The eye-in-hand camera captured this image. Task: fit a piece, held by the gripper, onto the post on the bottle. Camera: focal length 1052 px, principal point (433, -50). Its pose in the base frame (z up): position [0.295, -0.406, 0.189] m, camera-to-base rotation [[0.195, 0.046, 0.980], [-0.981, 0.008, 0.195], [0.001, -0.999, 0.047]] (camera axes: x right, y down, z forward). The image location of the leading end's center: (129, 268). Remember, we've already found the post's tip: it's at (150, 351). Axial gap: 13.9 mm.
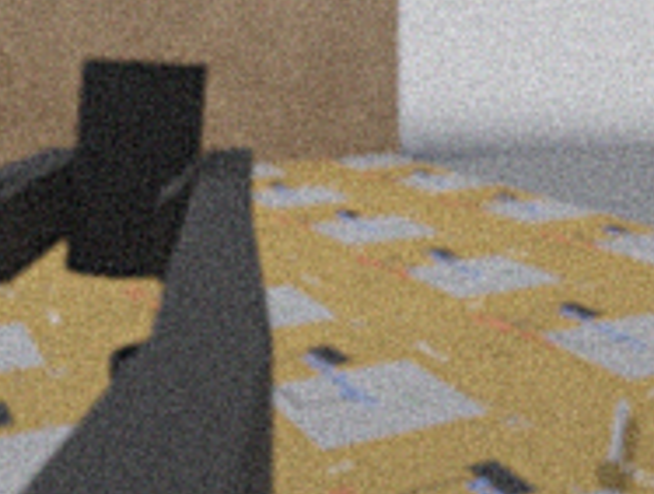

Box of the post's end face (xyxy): [108, 338, 192, 365]
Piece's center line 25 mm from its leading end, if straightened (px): (131, 86)
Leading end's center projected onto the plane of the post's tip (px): (127, 371)
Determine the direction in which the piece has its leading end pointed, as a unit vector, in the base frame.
[-0.08, 0.03, -1.00]
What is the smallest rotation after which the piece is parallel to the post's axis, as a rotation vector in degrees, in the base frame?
[-2, -5, 0]
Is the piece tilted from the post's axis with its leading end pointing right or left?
Left
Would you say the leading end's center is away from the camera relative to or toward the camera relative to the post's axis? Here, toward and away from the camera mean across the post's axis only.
Toward
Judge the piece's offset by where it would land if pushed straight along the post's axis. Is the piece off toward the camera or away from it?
toward
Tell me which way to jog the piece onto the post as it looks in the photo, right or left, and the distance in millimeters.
Right, 3.1 millimeters
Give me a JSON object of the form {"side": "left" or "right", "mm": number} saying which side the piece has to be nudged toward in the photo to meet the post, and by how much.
{"side": "right", "mm": 3.1}
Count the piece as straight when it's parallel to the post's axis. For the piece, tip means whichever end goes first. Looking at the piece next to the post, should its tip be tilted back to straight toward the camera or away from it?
Its tip should be tilted back away from the camera.
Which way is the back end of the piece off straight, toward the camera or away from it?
Away from the camera, by 3°.
